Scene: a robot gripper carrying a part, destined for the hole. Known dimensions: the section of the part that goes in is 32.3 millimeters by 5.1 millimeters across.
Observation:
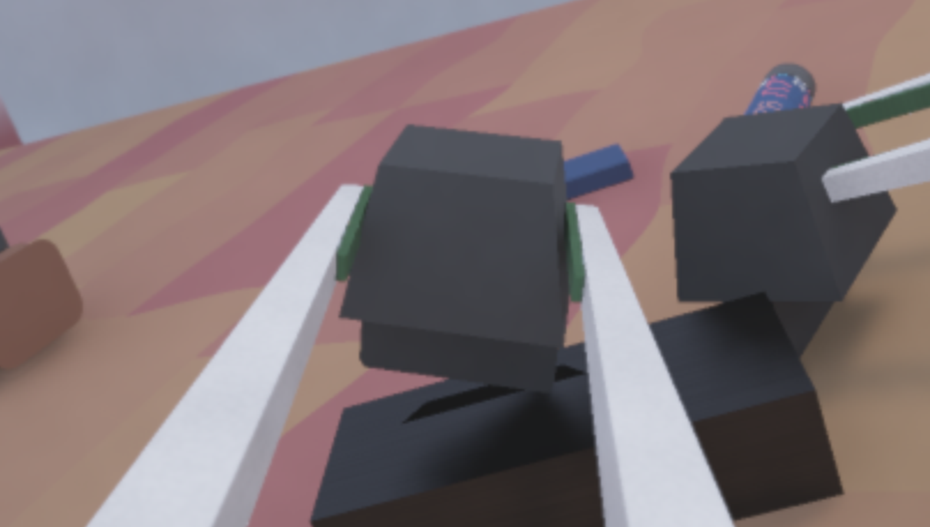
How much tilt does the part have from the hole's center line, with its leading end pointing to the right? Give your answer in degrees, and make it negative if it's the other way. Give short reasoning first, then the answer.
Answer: Leading end at (457, 372)
30 mm back along its center line: (470, 203)
If it were straight, that would be at (395, 211)
The difference has a component of 72.6 px to the right
At about 6.32 px/mm, that's 72.6 / 6.32 = 11.5 mm
Its upper end leans asin(11.5 / 30) = 23° that way, so its leading end points to the left
=> -23

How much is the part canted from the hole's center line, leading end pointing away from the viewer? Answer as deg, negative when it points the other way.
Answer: 5

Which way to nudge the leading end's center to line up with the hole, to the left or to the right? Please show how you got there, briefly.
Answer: Leading end at (457, 372), hole at (493, 391)
Gap along the axis ≈ 6.1 mm
Pushed straight in, it lands at (468, 403)
Its miss has a component of 27.3 px to the left
Scale that way ≈ 5.94 px/mm
Offset = 27.3 / 5.94 = 4.6 mm
=> right

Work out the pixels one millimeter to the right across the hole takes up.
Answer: 5.9

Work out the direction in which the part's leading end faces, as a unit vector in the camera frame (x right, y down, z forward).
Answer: [-0.07, 0.94, 0.33]

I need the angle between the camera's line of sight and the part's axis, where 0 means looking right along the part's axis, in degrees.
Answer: 61

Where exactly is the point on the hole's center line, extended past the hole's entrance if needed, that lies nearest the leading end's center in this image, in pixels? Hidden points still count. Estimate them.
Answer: (481, 360)

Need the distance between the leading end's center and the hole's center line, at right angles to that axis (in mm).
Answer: 4.7
